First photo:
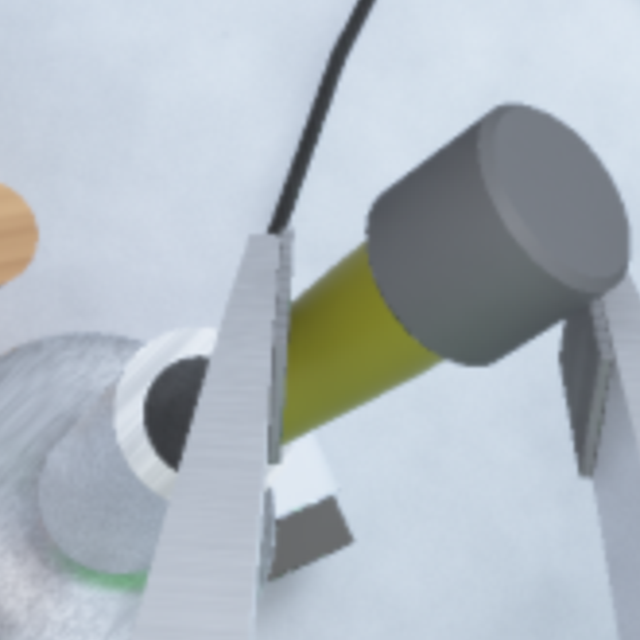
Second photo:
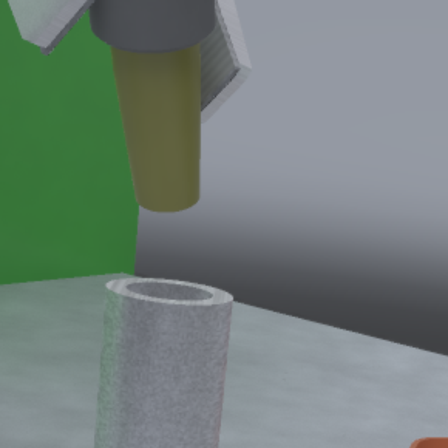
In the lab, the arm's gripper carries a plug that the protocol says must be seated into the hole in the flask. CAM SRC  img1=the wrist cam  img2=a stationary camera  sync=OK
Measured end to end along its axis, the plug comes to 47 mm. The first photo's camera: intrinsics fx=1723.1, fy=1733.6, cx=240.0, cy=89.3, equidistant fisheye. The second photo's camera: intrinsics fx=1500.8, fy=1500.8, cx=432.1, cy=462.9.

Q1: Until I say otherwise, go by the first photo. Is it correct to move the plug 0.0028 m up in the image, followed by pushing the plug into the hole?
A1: Not yet. Tilt the plug's tail end 20.9° left and 12.5° down in the image, pivoting on its leading end. Then make that move, and push it straight in.
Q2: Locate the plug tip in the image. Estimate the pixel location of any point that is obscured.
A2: (245, 408)
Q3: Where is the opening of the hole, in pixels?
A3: (205, 418)
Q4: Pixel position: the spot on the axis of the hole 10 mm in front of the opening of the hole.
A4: (230, 396)
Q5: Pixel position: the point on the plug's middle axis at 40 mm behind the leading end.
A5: (511, 227)
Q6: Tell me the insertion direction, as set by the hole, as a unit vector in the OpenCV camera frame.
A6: [-0.29, 0.41, 0.87]
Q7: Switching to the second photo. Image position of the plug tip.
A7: (167, 196)
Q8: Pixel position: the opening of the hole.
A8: (169, 291)
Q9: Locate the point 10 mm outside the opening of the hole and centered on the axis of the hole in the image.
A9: (174, 232)
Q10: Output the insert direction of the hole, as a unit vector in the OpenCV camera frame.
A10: [-0.13, 0.95, 0.28]
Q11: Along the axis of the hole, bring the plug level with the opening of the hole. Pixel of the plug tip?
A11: (160, 287)
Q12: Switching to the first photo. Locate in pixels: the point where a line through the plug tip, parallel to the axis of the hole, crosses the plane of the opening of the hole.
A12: (204, 441)
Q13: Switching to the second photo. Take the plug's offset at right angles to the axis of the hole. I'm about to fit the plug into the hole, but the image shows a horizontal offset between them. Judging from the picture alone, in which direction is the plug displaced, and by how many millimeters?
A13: Left, 1.7 mm.
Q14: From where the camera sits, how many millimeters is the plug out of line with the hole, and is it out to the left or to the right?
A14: 1.7 mm, to the left
